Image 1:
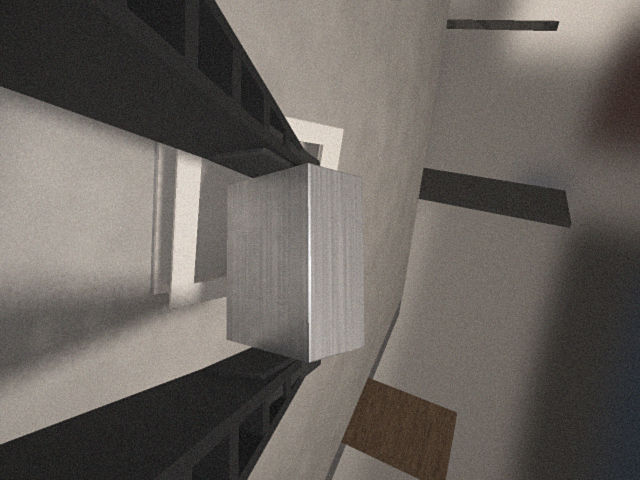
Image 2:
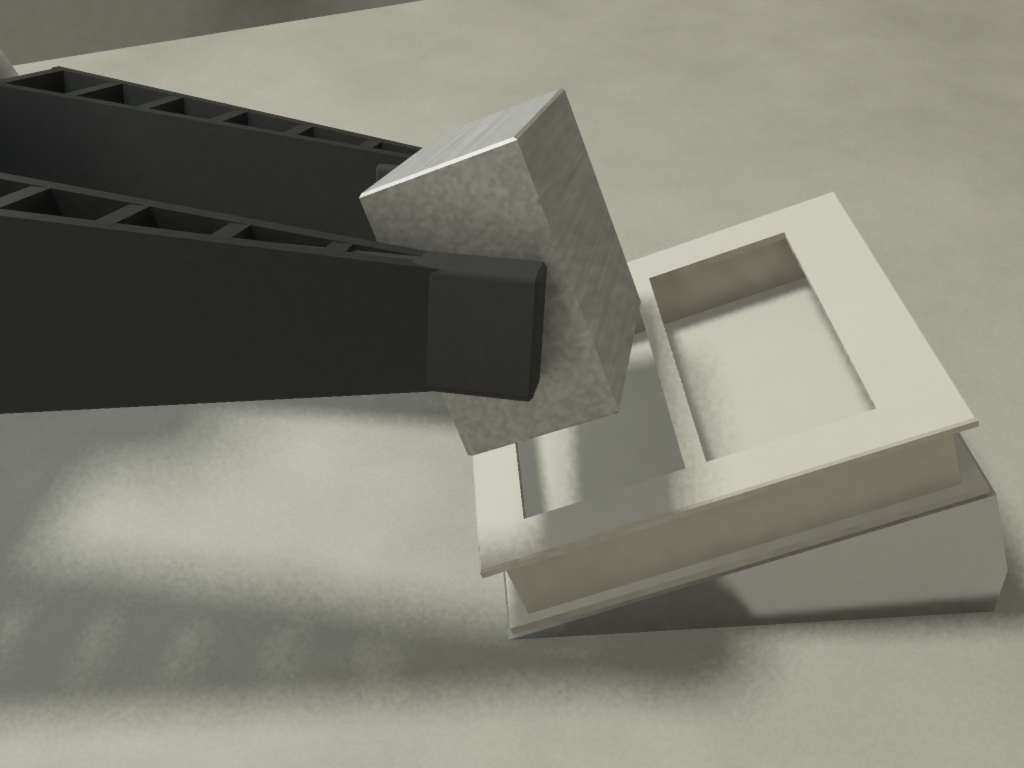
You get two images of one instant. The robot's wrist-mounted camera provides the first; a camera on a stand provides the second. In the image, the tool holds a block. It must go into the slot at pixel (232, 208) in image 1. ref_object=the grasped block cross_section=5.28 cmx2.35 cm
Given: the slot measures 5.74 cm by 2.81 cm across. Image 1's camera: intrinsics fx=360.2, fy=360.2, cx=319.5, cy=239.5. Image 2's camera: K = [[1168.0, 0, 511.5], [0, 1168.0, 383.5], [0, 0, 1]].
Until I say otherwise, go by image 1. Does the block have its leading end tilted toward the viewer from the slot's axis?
no
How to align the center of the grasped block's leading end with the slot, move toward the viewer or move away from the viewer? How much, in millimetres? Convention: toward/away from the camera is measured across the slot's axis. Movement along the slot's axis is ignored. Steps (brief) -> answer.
Image 1: leading end at (254, 261), slot at (232, 208)
Image 2: leading end at (564, 372), slot at (583, 390)
Let g be the gap along the axis, d the offset away from image 1's camera, and s the offset downward in image 1
s ≈ 14.5 mm
In image 1 it looks 14.4 mm out along the axis: 0.58 g + 0.81 d - 0.07 s = 14.4
In image 2 it looks 3.9 mm out along the axis: 0.8 g - 0.32 d - 0.51 s = 3.9
Solving: g = 16.9 mm, d = 6.9 mm
So: toward, 6.9 mm
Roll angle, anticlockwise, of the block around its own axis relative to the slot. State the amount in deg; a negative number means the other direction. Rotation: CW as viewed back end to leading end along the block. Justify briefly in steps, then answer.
Across its leading end, its midline runs from (254, 333) to (255, 191)
Matched to the slot, that would run from (261, 331) to (247, 190)
So it's rolled about 7° clockwise
So: -7
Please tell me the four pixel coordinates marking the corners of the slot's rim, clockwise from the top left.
(203, 126), (269, 136), (254, 272), (193, 283)
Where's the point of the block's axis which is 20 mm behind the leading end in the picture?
(290, 261)
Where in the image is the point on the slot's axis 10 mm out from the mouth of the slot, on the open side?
(247, 214)
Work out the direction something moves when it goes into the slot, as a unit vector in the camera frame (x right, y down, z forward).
[-0.72, -0.28, 0.64]
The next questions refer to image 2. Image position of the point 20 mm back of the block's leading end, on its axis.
(521, 260)
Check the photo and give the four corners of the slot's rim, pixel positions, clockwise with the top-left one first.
(502, 328), (632, 283), (685, 468), (523, 519)
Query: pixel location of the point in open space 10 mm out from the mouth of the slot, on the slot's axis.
(566, 348)
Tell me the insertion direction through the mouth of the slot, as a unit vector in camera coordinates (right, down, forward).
[0.34, 0.74, 0.58]
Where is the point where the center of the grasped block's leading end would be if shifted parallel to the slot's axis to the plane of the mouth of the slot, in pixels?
(595, 445)
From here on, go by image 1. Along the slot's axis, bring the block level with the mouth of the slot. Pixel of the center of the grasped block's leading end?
(229, 248)
